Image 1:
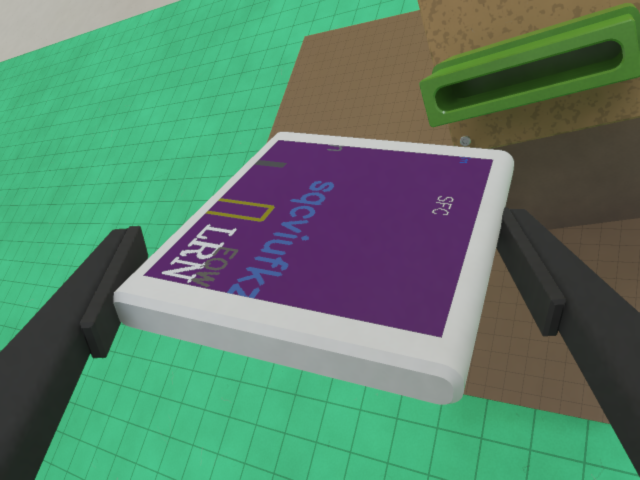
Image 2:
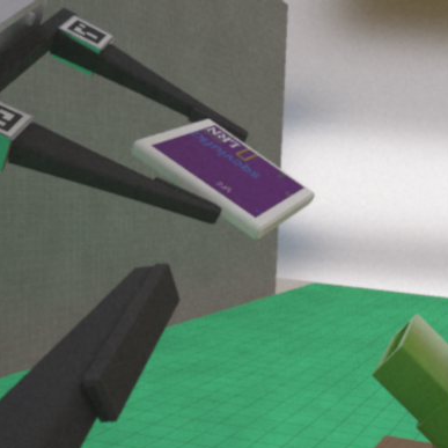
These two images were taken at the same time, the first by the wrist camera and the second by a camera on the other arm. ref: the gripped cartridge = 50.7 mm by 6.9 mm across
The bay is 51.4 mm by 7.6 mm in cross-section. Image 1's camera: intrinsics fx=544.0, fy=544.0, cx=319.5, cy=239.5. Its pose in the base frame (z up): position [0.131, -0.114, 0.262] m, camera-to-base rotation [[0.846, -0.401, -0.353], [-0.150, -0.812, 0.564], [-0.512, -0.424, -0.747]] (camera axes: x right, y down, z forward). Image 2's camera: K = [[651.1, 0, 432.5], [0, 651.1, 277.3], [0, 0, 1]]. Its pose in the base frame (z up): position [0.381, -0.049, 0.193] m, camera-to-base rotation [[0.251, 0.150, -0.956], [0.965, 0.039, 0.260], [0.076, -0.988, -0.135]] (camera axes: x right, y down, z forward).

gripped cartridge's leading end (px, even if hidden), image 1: [385, 153]
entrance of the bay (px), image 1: [521, 79]
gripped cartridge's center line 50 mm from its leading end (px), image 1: [286, 312]
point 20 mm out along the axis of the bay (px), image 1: [511, 91]
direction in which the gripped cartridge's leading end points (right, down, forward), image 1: [0.37, -0.56, 0.74]
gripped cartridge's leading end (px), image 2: [288, 215]
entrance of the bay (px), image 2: [396, 340]
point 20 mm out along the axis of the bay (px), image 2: [359, 303]
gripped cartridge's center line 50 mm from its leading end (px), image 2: [186, 144]
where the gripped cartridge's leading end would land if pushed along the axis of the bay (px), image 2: [402, 329]
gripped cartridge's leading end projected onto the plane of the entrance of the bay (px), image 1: [456, 95]

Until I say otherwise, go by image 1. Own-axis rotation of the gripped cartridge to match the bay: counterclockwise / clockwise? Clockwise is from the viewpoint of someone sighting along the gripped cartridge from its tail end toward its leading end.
counterclockwise

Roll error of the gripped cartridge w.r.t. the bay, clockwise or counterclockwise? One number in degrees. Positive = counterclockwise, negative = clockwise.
-19

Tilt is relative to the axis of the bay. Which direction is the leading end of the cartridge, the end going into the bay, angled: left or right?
left

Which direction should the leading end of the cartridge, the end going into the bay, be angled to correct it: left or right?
right

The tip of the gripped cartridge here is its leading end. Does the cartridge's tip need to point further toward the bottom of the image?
Yes

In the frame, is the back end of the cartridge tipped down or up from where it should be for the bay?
down

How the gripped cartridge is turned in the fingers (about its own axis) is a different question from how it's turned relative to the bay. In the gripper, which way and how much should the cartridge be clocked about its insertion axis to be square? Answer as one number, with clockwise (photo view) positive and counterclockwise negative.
3°

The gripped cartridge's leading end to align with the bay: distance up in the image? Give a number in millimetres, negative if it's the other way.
6.2

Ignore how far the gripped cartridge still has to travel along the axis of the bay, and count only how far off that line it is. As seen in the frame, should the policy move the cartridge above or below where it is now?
Above
